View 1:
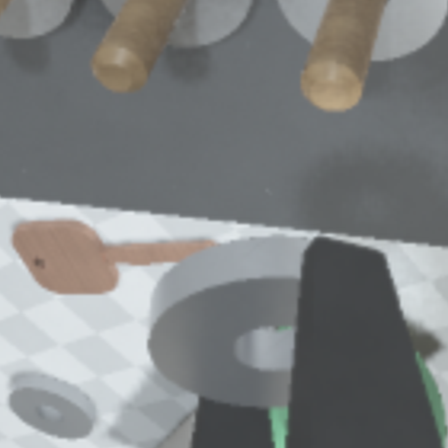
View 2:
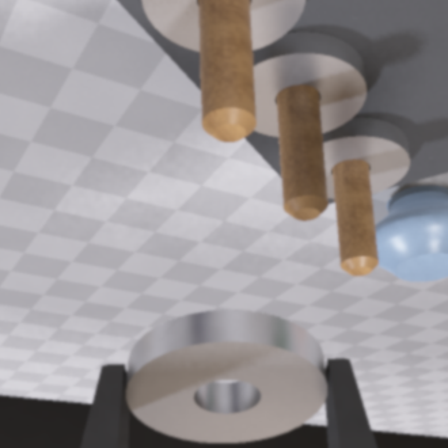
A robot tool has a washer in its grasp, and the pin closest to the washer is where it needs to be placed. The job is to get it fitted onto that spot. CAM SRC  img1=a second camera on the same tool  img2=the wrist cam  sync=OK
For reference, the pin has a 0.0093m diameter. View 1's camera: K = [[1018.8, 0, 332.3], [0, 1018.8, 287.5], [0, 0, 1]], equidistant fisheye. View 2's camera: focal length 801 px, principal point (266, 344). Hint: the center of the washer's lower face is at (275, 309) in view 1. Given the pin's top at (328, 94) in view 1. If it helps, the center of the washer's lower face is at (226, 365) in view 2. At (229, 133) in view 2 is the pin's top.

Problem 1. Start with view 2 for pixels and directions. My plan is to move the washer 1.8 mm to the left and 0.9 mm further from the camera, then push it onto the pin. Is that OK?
Not yet. That move goes the wrong way. Tilt the washer's rear end 14.9° further from the camera, pivoting on its leading end. Shift the washer 1.8 mm to the right and 0.9 mm further from the camera. Then guide it straight on.
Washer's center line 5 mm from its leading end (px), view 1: (275, 345)
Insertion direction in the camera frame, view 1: [0.19, -0.76, 0.63]
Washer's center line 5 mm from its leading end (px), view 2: (227, 394)
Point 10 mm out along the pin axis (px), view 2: (231, 185)
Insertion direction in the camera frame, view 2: [-0.05, -0.95, 0.32]
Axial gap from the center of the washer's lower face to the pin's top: 41.5 mm
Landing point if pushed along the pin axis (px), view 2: (218, 130)
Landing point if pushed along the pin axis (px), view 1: (339, 89)
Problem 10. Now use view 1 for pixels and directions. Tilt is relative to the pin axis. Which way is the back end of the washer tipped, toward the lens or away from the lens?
Away from the lens
